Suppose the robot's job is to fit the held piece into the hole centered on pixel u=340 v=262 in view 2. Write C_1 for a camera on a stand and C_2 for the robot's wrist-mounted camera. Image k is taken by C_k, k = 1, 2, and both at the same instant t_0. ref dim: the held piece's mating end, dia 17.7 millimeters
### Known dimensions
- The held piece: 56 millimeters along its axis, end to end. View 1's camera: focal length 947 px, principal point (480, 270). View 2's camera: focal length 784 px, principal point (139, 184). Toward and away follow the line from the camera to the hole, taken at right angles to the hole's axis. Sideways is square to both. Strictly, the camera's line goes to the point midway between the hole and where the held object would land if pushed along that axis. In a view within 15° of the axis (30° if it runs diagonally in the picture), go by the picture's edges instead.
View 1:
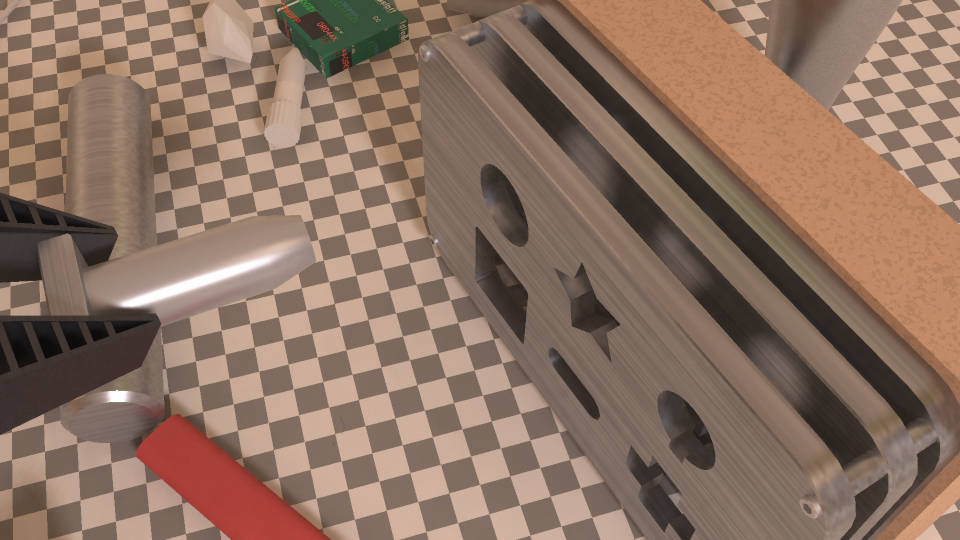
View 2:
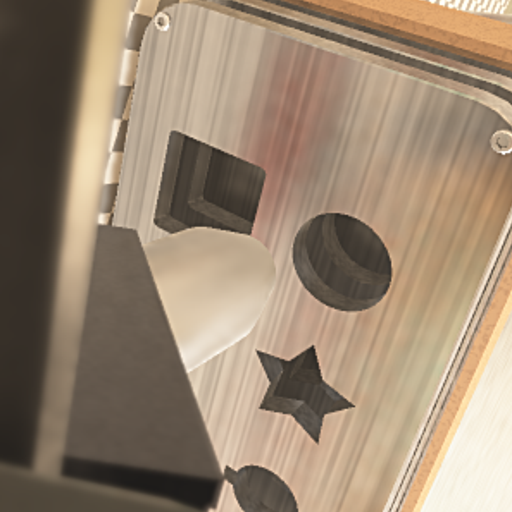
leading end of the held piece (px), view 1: (307, 238)
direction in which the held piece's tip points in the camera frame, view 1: [0.92, -0.32, 0.23]

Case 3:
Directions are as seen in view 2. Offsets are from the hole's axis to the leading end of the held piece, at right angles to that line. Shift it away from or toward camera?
Away

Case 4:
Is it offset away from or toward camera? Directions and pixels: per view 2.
Toward
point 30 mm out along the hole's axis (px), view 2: (270, 321)
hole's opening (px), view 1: (503, 205)
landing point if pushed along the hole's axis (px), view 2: (355, 190)
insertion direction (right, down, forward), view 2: [0.60, -0.27, 0.75]

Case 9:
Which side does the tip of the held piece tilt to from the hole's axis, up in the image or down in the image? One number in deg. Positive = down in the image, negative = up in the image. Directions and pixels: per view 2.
4

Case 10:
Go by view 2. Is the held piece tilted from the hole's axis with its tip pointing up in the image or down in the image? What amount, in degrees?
4 degrees down
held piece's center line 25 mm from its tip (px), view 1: (202, 272)
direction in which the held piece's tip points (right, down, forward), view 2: [0.58, -0.14, 0.80]

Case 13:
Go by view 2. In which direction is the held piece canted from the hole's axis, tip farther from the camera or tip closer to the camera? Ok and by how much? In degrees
7 degrees farther

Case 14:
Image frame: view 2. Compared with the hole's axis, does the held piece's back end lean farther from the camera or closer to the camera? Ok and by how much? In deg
7 degrees closer
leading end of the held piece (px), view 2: (242, 270)

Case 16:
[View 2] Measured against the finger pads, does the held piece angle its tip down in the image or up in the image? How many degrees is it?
8 degrees down
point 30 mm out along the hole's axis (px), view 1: (393, 257)
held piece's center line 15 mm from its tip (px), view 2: (191, 294)
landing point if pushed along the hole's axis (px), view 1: (468, 166)
